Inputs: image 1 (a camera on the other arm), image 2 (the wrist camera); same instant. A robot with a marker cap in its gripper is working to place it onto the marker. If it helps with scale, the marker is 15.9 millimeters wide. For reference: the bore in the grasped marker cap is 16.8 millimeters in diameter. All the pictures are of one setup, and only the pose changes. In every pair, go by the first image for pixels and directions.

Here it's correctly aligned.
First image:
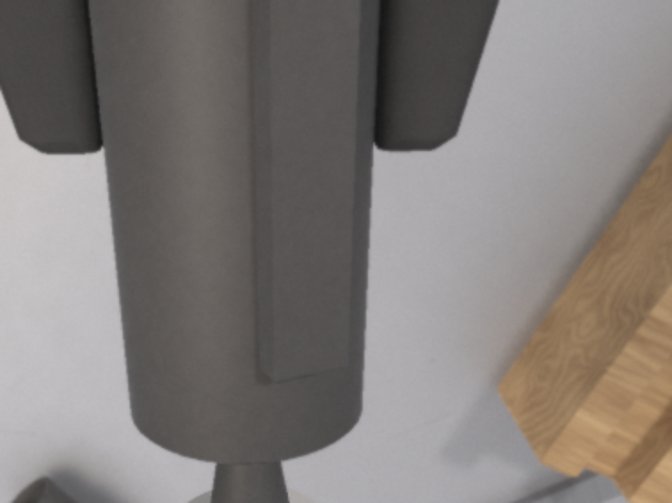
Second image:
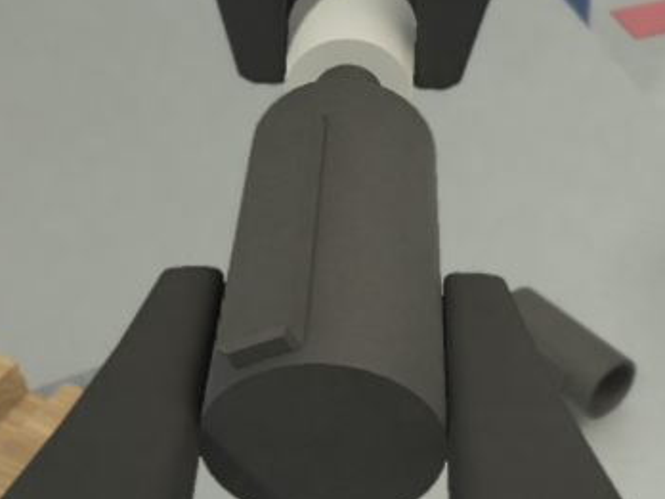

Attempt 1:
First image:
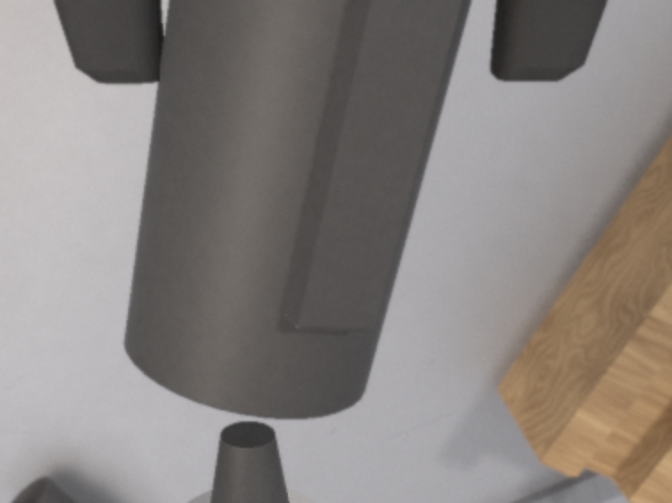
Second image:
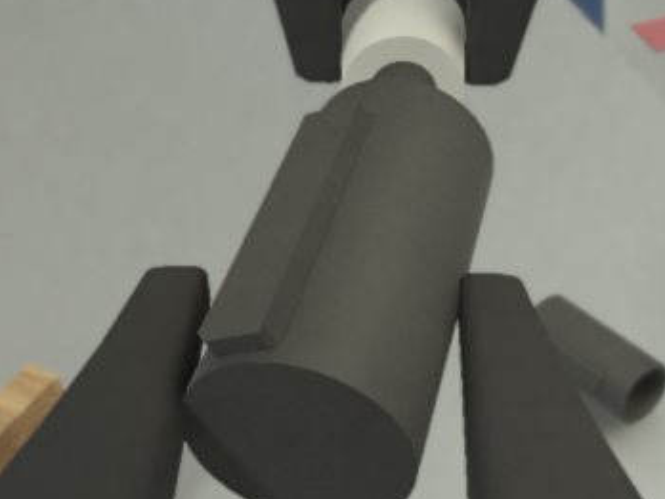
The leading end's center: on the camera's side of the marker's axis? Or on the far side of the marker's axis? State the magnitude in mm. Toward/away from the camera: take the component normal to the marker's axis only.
camera's side, 2 mm
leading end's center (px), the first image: [245, 363]
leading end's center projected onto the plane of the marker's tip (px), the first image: [248, 448]

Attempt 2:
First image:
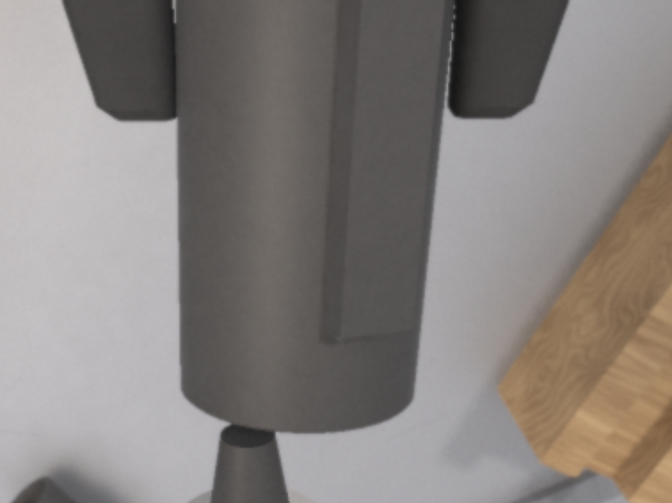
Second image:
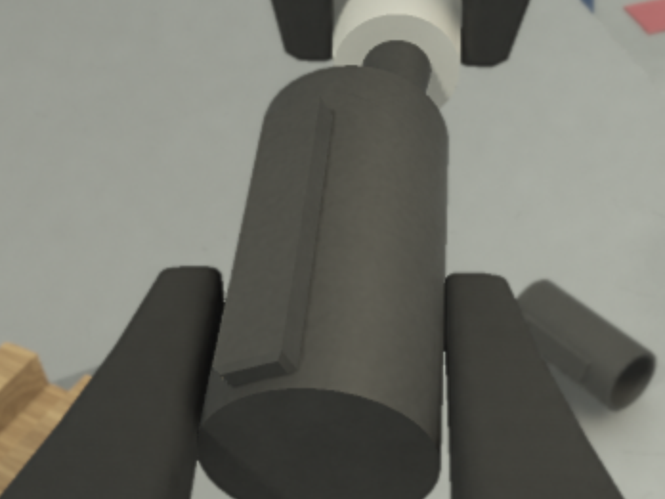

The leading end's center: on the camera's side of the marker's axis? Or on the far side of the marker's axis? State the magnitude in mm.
0 mm
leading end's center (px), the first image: [296, 388]
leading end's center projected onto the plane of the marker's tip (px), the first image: [296, 433]

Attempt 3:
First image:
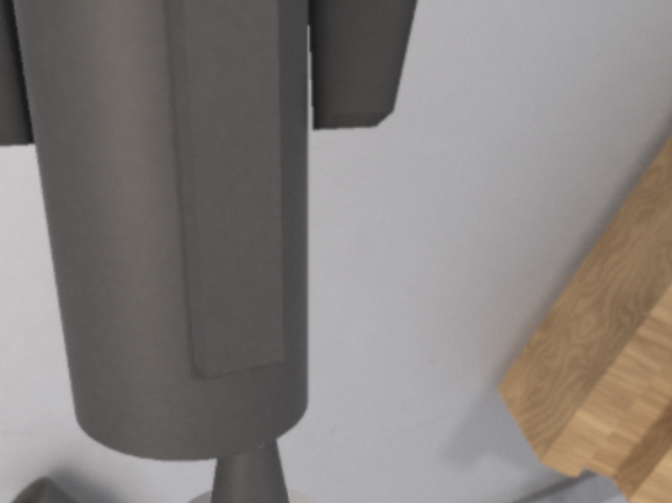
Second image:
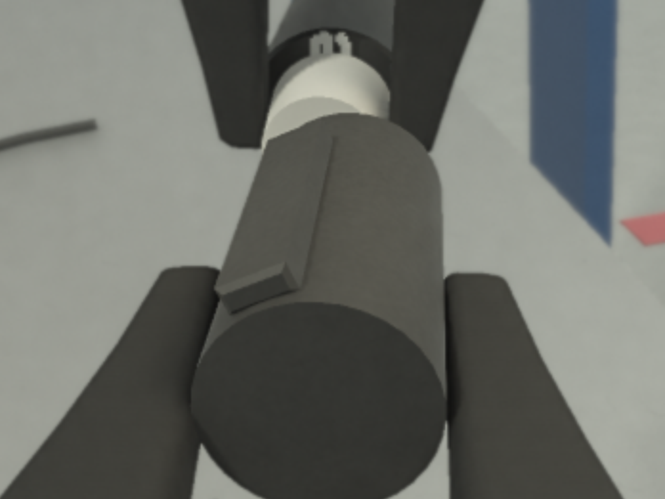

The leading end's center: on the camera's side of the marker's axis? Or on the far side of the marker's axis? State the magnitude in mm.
0 mm
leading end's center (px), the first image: [192, 404]
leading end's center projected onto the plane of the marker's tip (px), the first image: [194, 436]

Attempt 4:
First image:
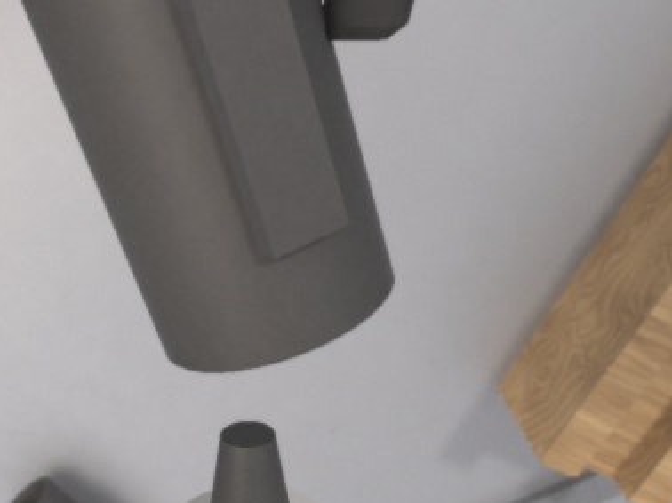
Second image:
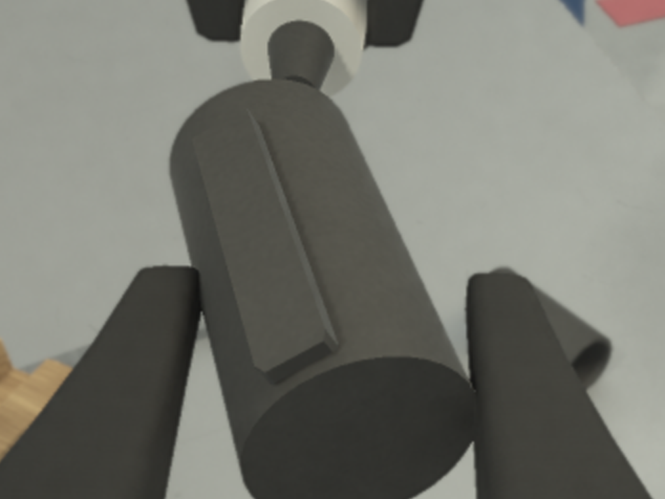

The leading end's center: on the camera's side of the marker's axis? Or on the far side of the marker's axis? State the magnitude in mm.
far side, 1 mm
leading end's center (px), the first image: [278, 314]
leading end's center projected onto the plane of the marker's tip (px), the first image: [279, 426]
